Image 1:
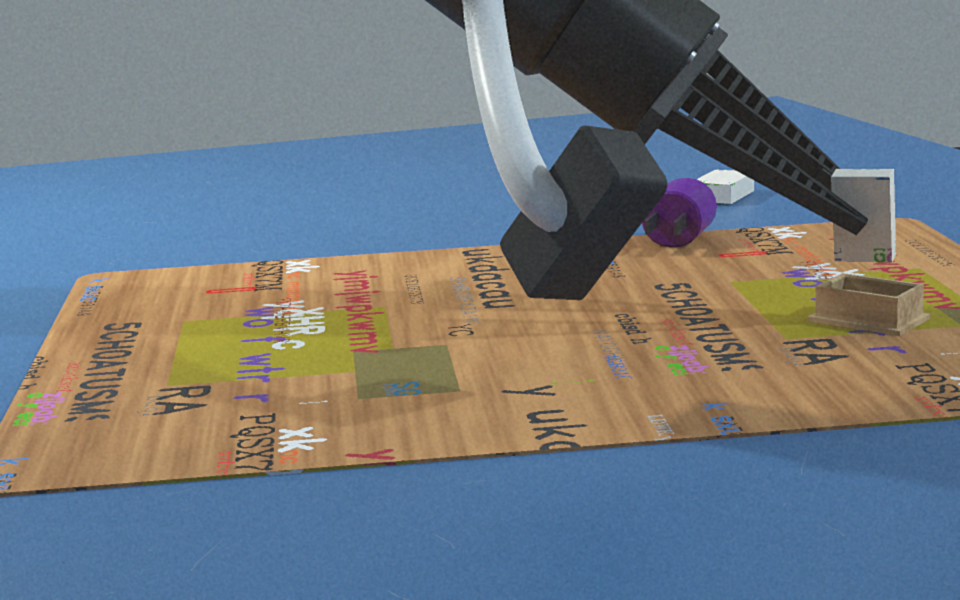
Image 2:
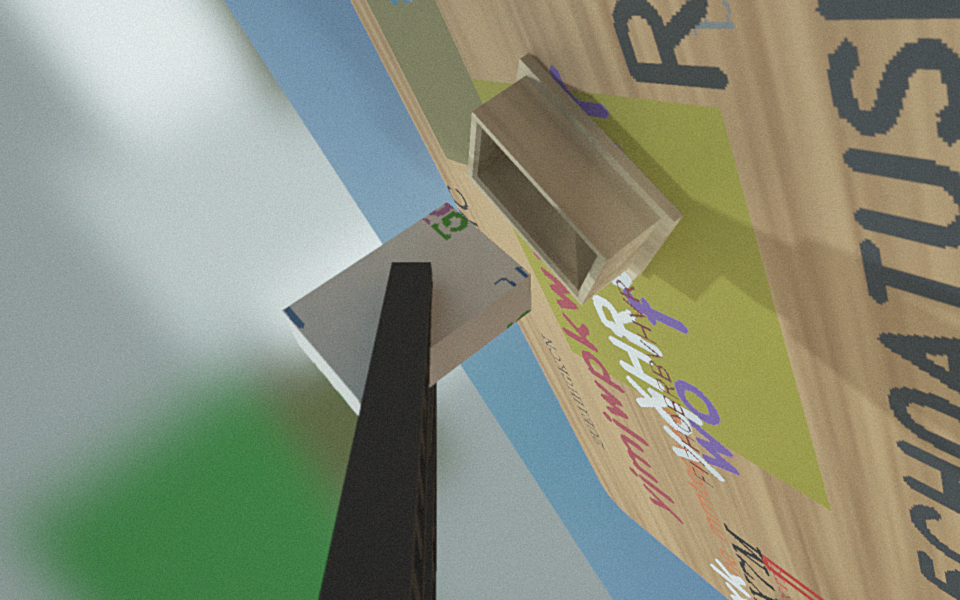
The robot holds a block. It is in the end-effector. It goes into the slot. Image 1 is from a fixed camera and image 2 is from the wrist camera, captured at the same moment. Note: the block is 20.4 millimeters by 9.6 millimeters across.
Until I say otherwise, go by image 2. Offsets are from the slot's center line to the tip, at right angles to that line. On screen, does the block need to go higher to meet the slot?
Yes
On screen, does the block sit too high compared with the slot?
No
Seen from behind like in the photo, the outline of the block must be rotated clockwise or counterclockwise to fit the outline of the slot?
clockwise
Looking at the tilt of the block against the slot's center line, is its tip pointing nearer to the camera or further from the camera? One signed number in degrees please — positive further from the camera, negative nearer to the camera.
+6
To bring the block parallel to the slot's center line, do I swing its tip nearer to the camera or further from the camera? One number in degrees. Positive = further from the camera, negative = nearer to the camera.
-6
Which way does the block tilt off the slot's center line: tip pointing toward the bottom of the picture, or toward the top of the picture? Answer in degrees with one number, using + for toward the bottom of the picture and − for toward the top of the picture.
+1
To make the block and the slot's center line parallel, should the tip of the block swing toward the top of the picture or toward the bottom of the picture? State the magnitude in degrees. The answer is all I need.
Up, 1°
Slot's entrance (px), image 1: (869, 285)
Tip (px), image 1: (865, 257)
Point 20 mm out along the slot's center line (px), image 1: (870, 231)
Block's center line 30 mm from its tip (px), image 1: (862, 178)
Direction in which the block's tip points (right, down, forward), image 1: [0.11, 0.93, 0.34]
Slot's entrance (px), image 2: (529, 213)
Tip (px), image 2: (489, 255)
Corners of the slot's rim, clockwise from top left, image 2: (479, 126), (595, 255), (576, 293), (474, 178)
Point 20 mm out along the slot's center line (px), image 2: (434, 282)
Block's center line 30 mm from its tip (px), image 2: (336, 362)
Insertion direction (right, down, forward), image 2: [0.78, -0.58, 0.24]
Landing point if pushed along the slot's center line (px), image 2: (536, 221)
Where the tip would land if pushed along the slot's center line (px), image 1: (864, 284)
